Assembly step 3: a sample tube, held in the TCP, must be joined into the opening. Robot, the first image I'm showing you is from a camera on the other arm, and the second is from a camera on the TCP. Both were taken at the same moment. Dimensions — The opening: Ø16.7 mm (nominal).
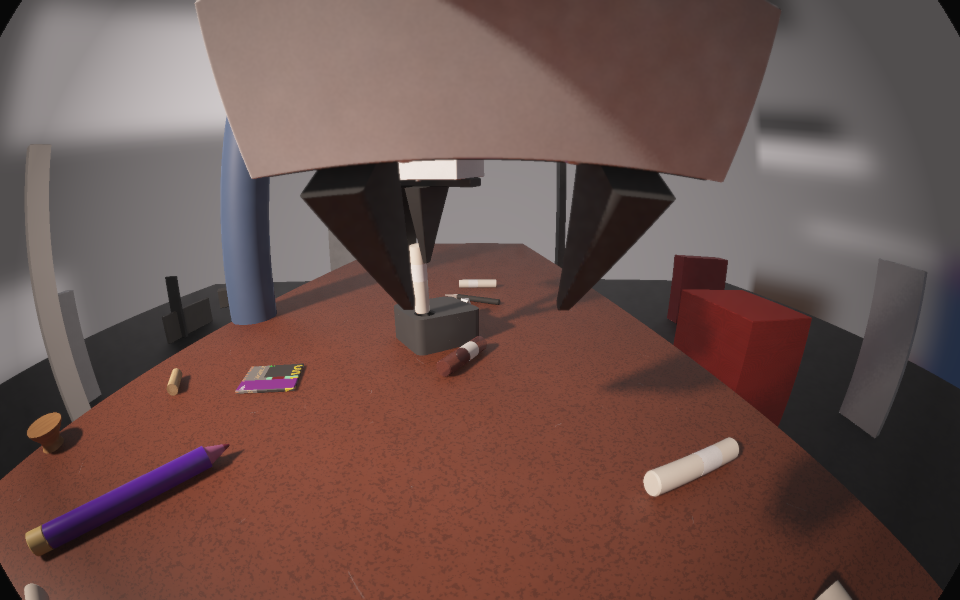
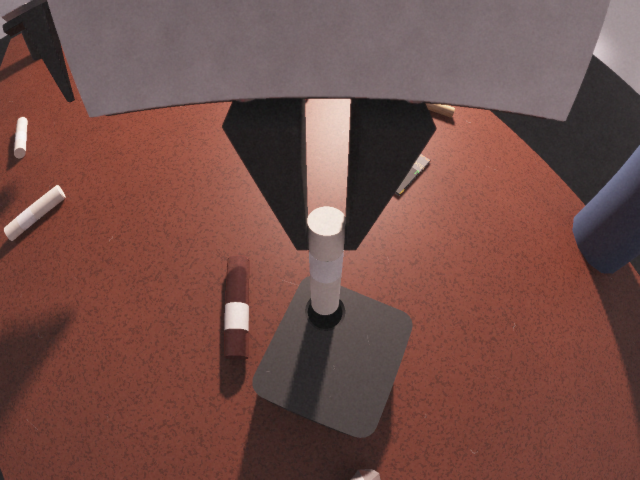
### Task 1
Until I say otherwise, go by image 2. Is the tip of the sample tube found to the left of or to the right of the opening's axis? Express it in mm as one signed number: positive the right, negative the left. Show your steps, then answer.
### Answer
Tip at (325, 303), opening at (325, 311)
Gap along the axis ≈ 2.5 mm
Pushed straight in, it lands at (324, 305)
Its miss has a component of 2.2 px to the left
Scale that way ≈ 2.1 px/mm
Offset = 2.2 / 2.1 = 1.0 mm
Final answer: -1.0
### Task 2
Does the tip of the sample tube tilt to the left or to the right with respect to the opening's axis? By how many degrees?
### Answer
Right, 6°
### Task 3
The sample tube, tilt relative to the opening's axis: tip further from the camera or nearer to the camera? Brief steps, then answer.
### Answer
If it were straight, the sample tube would be seen about 20° from end-on
It's seen about 28° from end-on
Its top leans 28 - 20 = 8° further from the camera, so its tip points nearer to the camera
Final answer: Nearer
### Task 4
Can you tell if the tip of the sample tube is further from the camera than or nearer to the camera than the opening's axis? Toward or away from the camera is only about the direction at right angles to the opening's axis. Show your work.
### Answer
Image 2: tip at (325, 303), opening at (325, 311)
Image 1: tip at (422, 311), opening at (424, 313)
Let g be the gap along the axis, d the offset away from image 2's camera, and s the offset to the right in image 2
s ≈ -1.1 mm
In image 2 it looks 3.5 mm out along the axis: 0.32 g + 0.95 d + 0.01 s = 3.5
In image 1 it looks 1.7 mm out along the axis: 0.96 g - 0.16 d + 0.24 s = 1.7
Solving: g = 2.5 mm, d = 2.8 mm
Final answer: Further
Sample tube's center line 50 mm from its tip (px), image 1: (418, 255)
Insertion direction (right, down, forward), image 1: [0.00, 0.97, 0.26]
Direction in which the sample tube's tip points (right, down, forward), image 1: [0.01, 0.91, 0.41]
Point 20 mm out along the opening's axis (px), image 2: (329, 296)
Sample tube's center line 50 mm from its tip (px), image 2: (326, 237)
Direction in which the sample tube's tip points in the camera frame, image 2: [0.00, 0.62, 0.78]
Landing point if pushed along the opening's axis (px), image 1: (422, 313)
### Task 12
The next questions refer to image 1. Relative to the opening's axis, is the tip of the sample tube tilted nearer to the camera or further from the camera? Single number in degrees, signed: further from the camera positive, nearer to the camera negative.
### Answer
9
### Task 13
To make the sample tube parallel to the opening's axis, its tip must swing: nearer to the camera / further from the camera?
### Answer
Nearer
